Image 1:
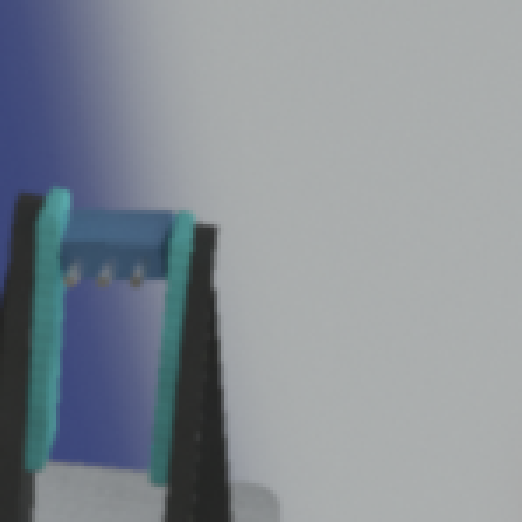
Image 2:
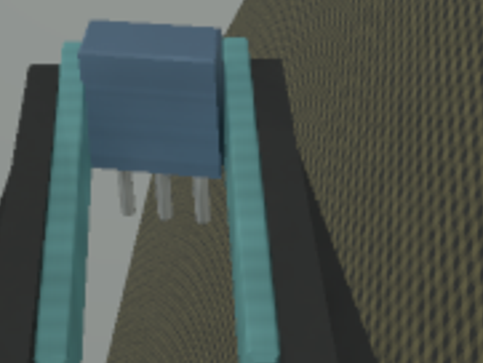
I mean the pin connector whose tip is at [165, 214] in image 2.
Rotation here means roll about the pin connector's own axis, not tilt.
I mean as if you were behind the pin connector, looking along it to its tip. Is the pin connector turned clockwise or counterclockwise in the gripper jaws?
clockwise

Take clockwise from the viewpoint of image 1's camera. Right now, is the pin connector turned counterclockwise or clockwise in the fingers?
counterclockwise

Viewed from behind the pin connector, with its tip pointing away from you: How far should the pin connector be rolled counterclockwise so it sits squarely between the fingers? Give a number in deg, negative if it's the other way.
11

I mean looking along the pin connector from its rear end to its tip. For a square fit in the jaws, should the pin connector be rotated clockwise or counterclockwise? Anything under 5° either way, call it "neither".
counterclockwise
